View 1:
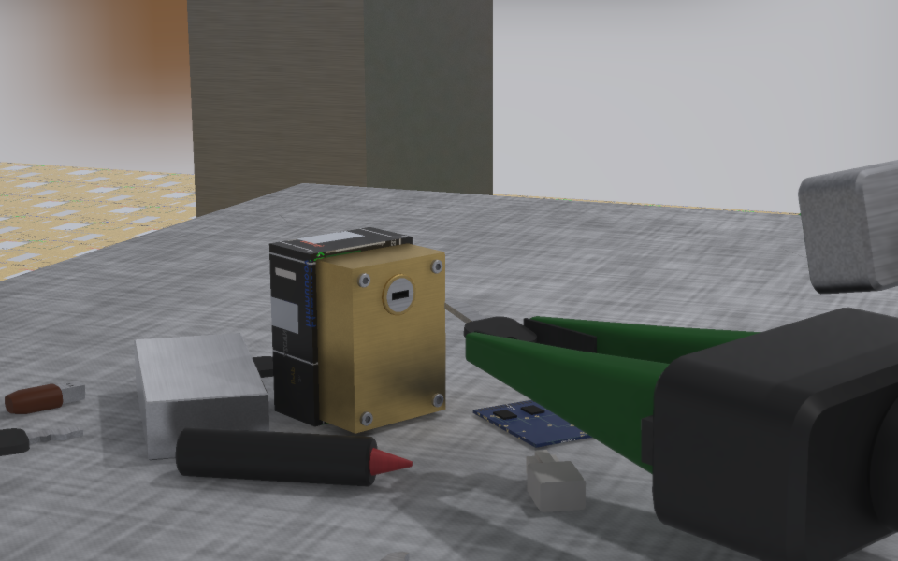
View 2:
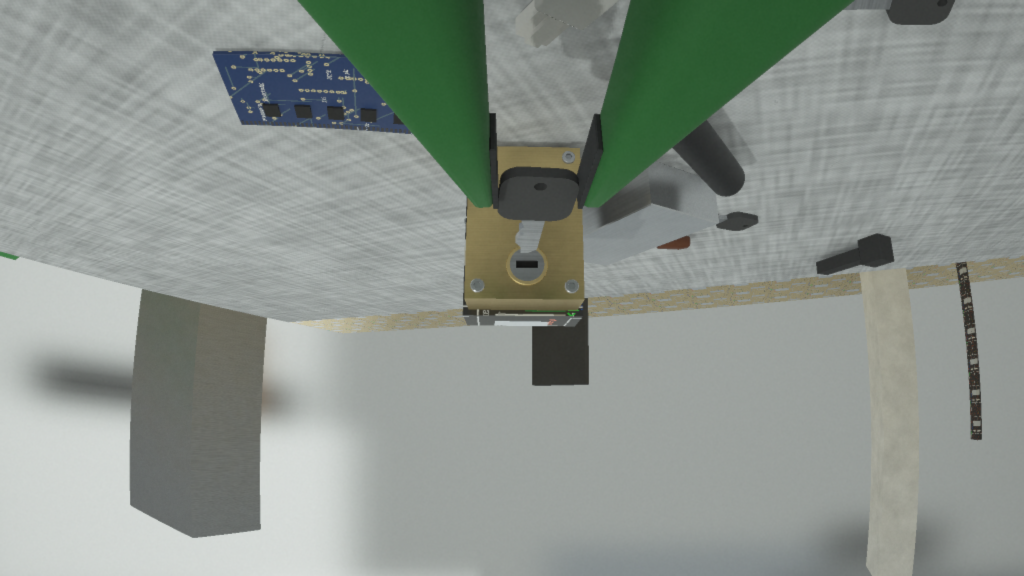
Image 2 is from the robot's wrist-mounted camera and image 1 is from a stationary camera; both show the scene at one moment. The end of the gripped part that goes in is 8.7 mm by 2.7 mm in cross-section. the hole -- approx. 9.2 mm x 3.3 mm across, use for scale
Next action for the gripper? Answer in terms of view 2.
Swing the gripped part's tail end 4 deg left and 13 deg towards the camera, pivoting on its tip. Shift the gripped part 1.9 mm right and 2.6 mm away from the camera. Then push it straight in.

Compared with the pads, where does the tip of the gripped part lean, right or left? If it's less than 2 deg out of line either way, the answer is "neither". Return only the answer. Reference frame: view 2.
left
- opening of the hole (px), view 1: (400, 295)
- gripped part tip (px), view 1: (448, 300)
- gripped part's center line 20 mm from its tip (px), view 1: (477, 320)
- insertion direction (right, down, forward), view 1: [-0.65, -0.17, 0.74]
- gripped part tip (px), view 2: (524, 249)
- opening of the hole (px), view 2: (527, 264)
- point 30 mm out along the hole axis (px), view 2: (529, 242)
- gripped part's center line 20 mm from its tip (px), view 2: (530, 221)
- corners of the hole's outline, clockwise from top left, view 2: (516, 260), (537, 260), (537, 268), (516, 267)
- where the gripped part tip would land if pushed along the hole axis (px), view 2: (521, 269)
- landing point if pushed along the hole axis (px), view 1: (404, 288)
